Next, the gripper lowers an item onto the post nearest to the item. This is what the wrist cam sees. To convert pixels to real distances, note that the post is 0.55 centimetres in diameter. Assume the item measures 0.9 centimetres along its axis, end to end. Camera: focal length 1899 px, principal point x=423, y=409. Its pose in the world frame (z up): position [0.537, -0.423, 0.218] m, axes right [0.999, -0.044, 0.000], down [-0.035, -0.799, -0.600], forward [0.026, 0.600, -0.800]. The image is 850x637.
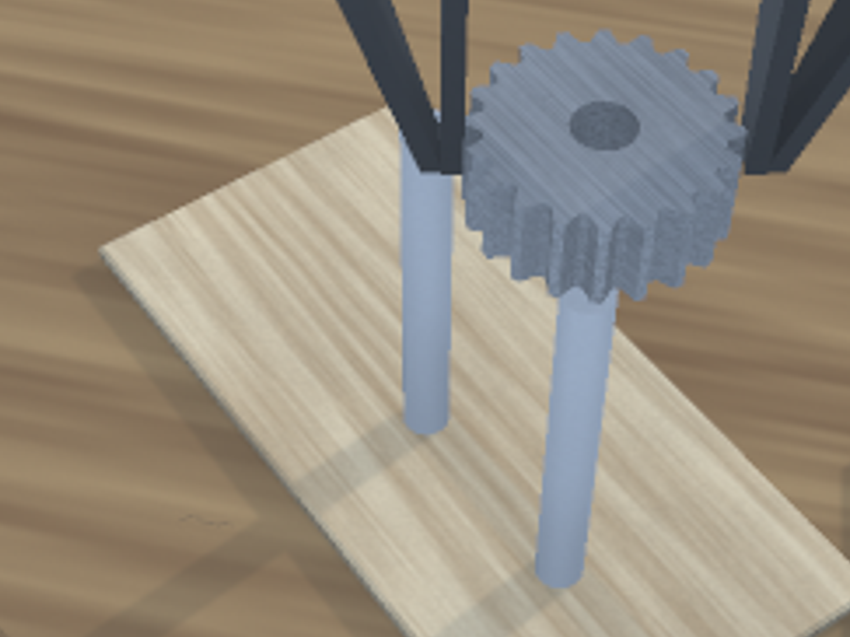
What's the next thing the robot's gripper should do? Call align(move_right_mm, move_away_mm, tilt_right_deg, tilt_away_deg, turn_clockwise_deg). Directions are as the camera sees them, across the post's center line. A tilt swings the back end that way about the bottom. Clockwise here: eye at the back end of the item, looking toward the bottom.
align(0.2, 0.1, 0, 0, 0)
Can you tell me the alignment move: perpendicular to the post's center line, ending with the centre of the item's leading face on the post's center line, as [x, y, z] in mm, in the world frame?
[0.2, 0.1, 0.0]
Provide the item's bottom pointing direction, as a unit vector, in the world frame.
[0.00, 0.00, -1.00]
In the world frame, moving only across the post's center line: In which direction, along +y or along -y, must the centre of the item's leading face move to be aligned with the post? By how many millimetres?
0.1 mm +y
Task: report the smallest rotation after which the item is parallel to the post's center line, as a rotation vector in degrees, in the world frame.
[0, 0, 0]
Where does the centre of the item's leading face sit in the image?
x=596, y=200
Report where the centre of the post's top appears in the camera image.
x=588, y=291
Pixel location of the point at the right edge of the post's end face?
x=618, y=294
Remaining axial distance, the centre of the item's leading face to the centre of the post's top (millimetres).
12.4 mm
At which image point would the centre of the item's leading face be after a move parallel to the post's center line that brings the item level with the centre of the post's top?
x=586, y=292
